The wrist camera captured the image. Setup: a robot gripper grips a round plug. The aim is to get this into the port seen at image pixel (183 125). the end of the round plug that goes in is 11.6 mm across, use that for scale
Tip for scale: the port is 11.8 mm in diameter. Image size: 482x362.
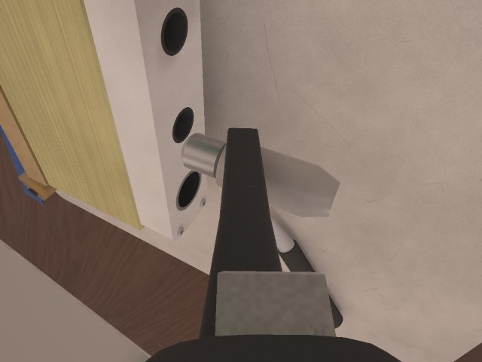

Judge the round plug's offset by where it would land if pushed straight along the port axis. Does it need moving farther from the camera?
Yes.
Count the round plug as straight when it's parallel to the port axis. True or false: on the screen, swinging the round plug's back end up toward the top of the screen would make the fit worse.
True
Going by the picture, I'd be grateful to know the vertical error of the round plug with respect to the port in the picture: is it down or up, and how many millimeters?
Down, 6.9 mm
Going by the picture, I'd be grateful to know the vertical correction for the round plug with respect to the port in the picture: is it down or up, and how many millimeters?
Up, 6.9 mm
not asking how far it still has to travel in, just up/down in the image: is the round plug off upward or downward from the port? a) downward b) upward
a
